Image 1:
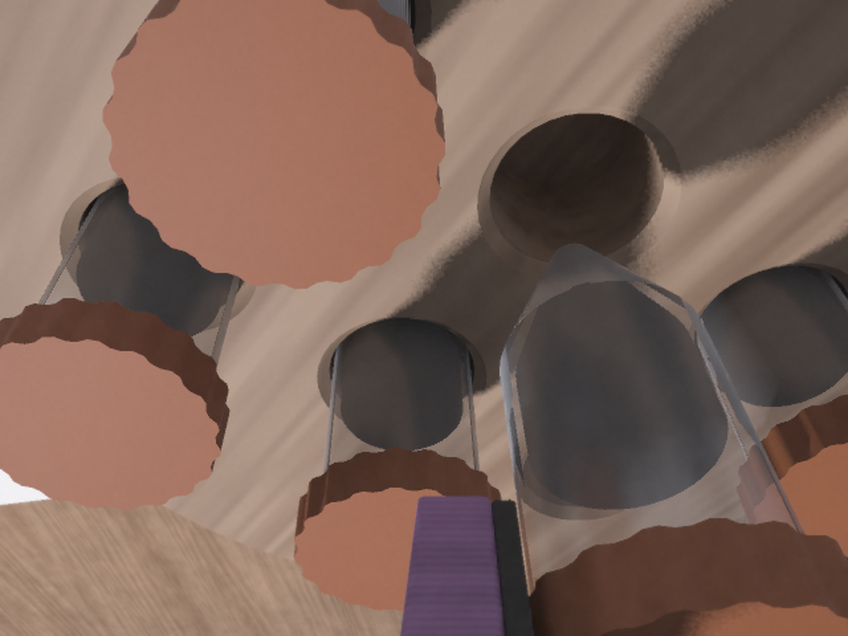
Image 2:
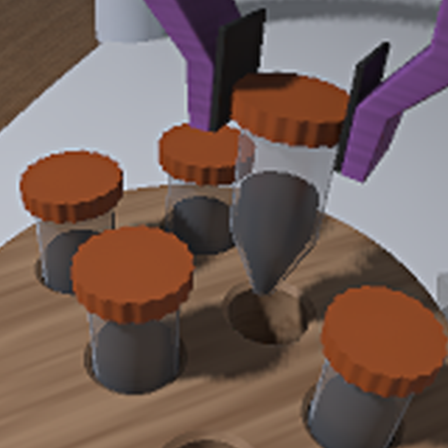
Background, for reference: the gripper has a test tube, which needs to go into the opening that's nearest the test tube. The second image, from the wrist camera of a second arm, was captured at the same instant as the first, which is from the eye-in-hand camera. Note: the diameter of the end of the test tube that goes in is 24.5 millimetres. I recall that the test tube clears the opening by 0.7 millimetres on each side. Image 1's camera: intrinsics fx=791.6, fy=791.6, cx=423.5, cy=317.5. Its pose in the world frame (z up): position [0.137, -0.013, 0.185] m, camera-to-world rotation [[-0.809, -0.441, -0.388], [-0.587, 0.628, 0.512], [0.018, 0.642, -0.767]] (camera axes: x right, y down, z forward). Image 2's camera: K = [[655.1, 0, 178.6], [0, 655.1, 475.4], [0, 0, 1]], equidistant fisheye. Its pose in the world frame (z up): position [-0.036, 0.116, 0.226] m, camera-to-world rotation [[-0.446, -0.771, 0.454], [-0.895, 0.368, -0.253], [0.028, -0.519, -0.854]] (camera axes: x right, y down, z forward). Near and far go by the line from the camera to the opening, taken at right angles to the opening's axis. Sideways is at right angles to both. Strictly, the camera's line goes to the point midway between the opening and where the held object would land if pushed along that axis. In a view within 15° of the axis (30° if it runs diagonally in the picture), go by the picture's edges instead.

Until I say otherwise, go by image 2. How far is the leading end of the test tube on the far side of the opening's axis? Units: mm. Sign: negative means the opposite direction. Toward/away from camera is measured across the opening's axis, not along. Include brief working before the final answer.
Image 2: tip at [263, 289], opening at [269, 310]
Image 1: tip at [572, 261], opening at [578, 200]
Let g be the gap along the axis, d the offset away from image 2's camera, and s the offset to the right in image 2
s ≈ -3.1 mm
In image 2 it looks 5.7 mm out along the axis: 0.73 g + 0.69 d + 0.01 s = 5.7
In image 1 it looks 7.8 mm out along the axis: 0.55 g - 0.83 d + 0.09 s = 7.8
Solving: g = 10.5 mm, d = -2.8 mm
So: -2.8
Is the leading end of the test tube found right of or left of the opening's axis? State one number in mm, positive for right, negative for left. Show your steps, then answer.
Tip at [263, 289], opening at [269, 310]
Gap along the axis ≈ 10.5 mm
Pushed straight in, it lands at [258, 314]
Its miss has a component of 10.0 px left
Scale that way ≈ 3.24 px/mm
Offset = 10.0 / 3.24 = 3.1 mm
So: -3.1
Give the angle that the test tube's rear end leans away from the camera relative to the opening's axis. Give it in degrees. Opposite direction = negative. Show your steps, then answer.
Tip at [263, 289]
50 mm back along its center line: [289, 141]
If it were straight, that would be at [286, 144]
The difference has a component of 3.6 px farther from the camera
At about 1.86 px/mm, that's 3.6 / 1.86 = 1.9 mm
Its rear end leans asin(1.9 / 50) = 2° that way, so its tip points closer to the camera
So: 2
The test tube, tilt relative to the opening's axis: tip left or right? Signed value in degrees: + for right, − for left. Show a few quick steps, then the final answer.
Tip at [263, 289]
50 mm back along its center line: [289, 141]
If it were straight, that would be at [286, 144]
The difference has a component of 2.2 px right
At about 4.07 px/mm, that's 2.2 / 4.07 = 0.5 mm
Its rear end leans asin(0.5 / 50) = 1° that way, so its tip points left
So: -1
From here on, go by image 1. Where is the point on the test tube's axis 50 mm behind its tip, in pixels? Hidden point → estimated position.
[664, 569]
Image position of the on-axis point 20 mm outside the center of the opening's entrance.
[604, 283]
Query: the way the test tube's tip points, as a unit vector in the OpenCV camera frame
[-0.02, -0.61, 0.79]
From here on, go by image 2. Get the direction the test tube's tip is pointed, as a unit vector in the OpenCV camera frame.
[-0.05, 0.55, 0.83]
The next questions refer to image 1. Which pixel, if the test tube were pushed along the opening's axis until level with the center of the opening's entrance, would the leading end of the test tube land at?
[560, 221]
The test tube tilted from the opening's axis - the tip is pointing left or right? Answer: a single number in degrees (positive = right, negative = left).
-1
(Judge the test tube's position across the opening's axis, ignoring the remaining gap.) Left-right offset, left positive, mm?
3.3 mm
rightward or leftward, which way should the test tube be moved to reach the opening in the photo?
rightward
